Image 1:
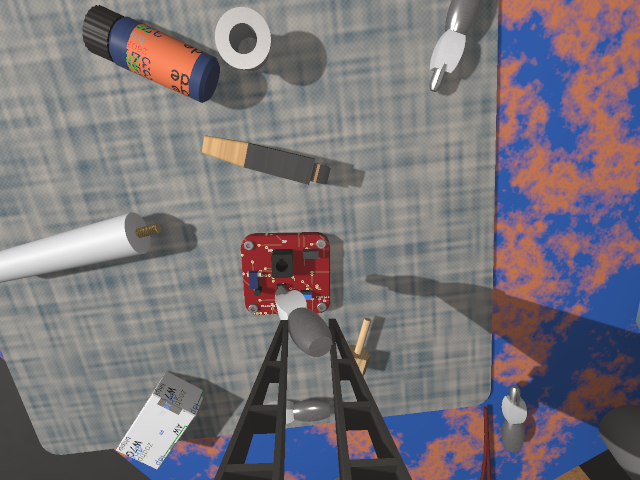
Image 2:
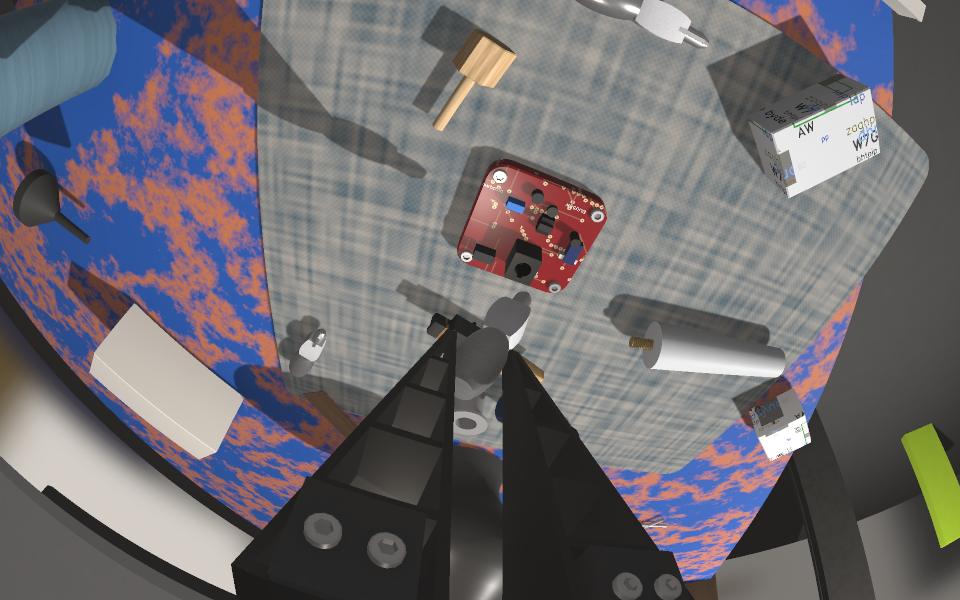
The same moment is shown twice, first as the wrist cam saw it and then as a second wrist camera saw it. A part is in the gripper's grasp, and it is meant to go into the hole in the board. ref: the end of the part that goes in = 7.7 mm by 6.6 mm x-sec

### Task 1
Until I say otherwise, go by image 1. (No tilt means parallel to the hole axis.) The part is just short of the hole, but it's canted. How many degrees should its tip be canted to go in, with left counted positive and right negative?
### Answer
-20°

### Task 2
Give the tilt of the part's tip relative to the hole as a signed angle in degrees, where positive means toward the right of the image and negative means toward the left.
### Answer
-20°

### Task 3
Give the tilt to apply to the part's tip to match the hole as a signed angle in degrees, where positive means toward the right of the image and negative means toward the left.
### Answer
+20°

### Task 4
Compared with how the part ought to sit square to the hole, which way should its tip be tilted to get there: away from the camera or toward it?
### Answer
Toward it

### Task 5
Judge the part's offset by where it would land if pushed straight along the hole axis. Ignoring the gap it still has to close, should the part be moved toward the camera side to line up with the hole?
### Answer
Yes

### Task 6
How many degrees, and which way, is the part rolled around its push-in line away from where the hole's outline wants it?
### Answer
10° counterclockwise.

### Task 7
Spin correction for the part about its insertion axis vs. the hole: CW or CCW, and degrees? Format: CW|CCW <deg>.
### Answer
CW 10

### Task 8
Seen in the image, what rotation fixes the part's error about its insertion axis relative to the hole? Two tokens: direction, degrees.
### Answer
clockwise 10

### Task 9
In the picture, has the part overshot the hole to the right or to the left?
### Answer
It has overshot to the right.

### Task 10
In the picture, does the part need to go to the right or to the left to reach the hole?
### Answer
It needs to go to the left.
